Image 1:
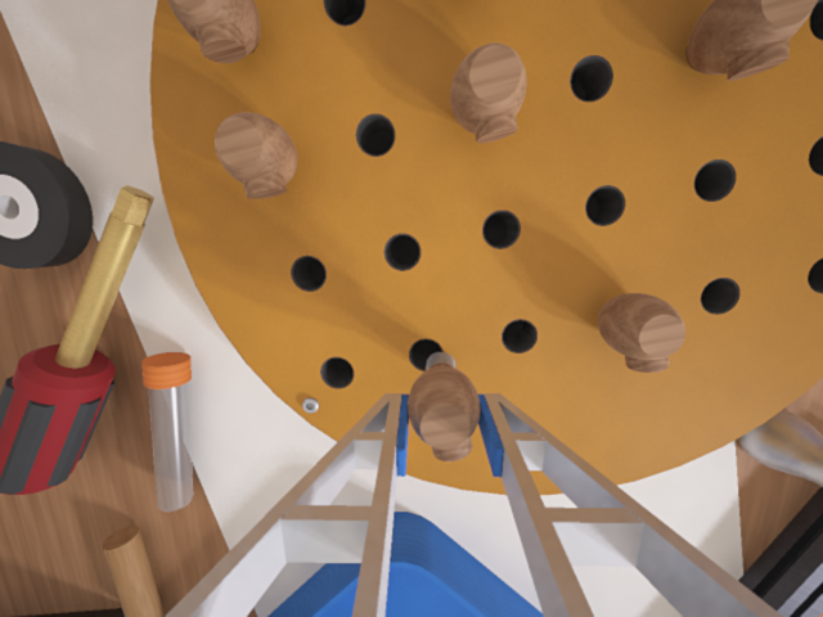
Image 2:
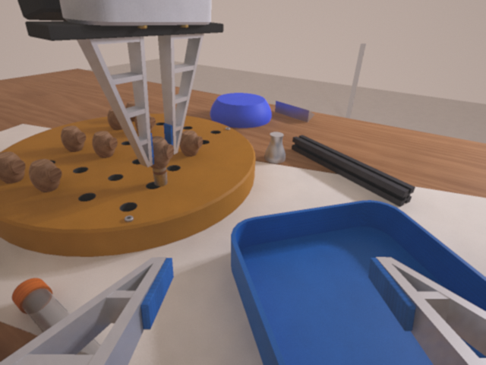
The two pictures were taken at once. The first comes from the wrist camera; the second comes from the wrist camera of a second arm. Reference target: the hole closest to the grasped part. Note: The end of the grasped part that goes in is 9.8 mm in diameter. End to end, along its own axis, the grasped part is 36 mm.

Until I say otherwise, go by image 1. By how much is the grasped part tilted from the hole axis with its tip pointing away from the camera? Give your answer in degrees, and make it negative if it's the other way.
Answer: -1

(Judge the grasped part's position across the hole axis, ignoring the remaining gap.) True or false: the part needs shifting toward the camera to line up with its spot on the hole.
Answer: True

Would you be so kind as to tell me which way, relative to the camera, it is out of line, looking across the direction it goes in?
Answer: Away from the camera
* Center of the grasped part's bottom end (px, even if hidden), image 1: (440, 365)
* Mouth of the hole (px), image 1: (426, 355)
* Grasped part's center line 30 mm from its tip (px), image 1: (444, 413)
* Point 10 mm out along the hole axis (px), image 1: (426, 366)
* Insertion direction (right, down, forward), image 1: [0.04, -0.21, 0.98]
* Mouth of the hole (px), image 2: (153, 185)
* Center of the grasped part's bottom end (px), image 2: (161, 183)
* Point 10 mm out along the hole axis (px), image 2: (151, 173)
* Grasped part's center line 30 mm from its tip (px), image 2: (156, 147)
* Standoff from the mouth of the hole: 1 mm
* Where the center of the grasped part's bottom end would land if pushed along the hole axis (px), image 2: (161, 183)
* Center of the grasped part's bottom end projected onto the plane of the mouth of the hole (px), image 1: (440, 364)

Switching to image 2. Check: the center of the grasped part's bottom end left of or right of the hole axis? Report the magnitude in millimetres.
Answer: Right, 6 mm

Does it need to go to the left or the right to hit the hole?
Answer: left
